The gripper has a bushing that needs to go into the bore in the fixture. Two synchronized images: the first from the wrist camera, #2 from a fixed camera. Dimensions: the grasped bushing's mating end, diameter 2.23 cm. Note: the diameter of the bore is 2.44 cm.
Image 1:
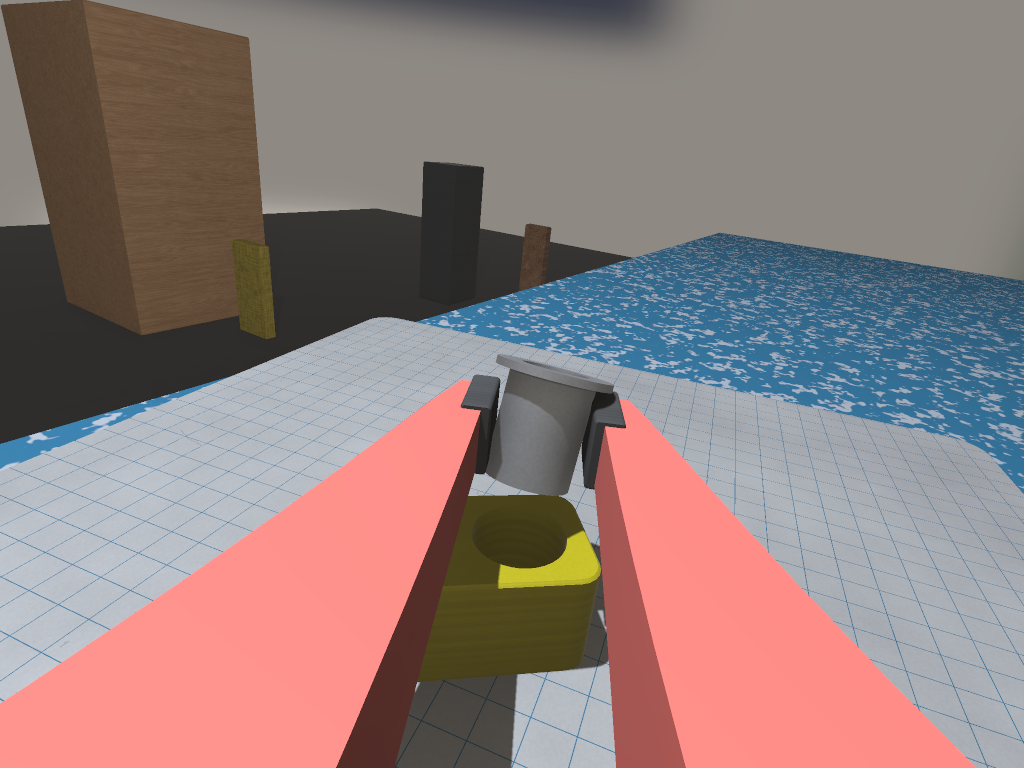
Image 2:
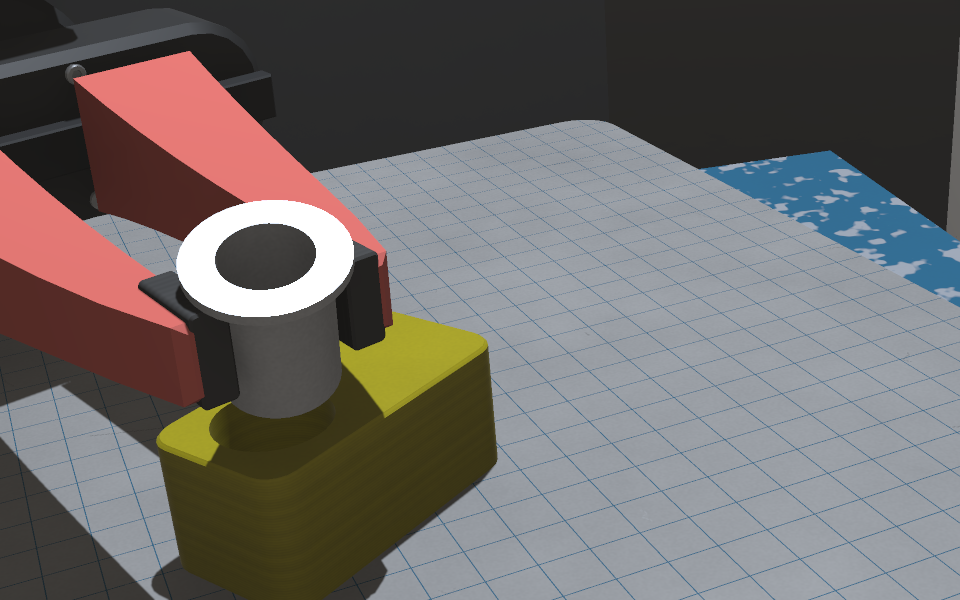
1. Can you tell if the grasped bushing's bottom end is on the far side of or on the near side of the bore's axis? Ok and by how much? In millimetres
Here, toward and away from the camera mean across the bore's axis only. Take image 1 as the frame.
6.8 mm to the far side

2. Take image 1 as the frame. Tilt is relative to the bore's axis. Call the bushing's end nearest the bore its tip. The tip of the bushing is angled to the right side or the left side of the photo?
It is angled to the left side.

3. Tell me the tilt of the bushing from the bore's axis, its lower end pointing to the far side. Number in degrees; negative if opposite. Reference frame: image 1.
-18
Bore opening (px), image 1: [519, 535]
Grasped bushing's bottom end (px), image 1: [526, 479]
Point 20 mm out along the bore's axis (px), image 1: [527, 467]
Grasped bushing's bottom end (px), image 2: [281, 373]
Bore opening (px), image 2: [272, 418]
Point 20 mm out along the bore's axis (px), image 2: [257, 325]
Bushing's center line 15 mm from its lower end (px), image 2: [273, 315]
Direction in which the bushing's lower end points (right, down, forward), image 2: [-0.01, 0.73, 0.69]
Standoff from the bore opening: 12.4 mm
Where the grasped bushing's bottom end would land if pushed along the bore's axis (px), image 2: [290, 431]
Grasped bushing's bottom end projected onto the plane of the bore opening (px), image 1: [521, 518]

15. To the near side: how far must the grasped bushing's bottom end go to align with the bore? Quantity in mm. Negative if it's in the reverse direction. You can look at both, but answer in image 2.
-6.1
